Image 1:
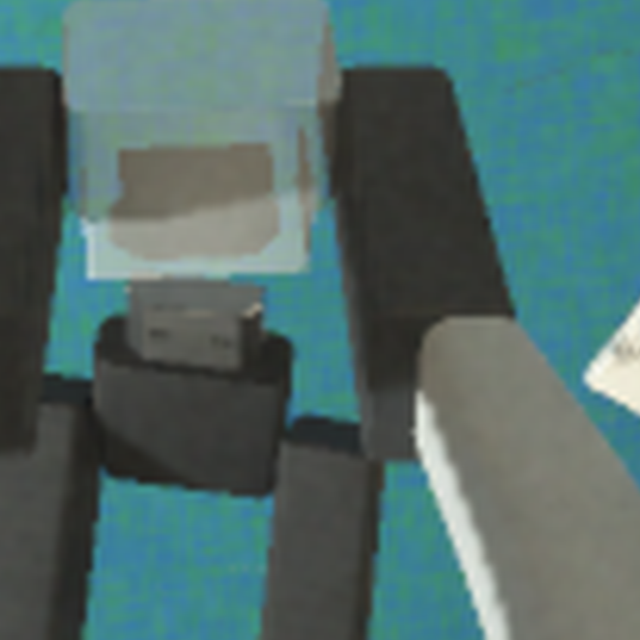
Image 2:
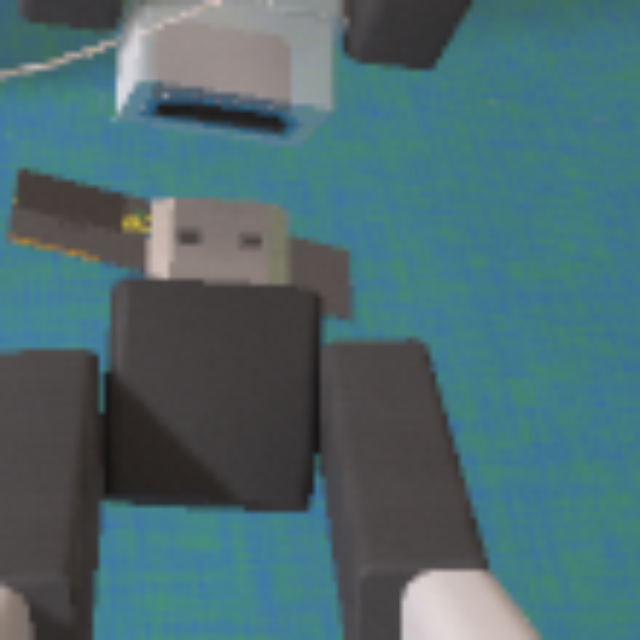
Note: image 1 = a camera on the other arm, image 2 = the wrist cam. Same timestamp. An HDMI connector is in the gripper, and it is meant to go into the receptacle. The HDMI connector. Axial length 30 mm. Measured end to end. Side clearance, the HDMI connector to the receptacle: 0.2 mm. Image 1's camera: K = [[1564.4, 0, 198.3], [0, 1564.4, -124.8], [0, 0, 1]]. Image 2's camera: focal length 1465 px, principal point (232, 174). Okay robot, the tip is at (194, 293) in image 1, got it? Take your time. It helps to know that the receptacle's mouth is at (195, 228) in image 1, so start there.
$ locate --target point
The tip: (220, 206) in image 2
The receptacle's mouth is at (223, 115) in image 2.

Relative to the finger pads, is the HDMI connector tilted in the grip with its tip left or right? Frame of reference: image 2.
right

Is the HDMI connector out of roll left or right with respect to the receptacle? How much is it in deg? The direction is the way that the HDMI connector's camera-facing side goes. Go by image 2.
left, 12°

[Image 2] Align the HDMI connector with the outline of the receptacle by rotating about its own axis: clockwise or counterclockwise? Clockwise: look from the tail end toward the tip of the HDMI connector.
clockwise
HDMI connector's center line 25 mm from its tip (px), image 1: (191, 437)
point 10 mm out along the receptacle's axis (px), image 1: (193, 293)
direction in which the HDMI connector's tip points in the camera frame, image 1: [0.01, -0.80, -0.60]
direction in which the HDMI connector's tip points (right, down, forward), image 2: [0.04, -0.94, 0.35]
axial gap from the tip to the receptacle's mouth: 10 mm
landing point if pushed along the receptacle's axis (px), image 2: (224, 115)
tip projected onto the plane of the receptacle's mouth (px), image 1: (196, 228)
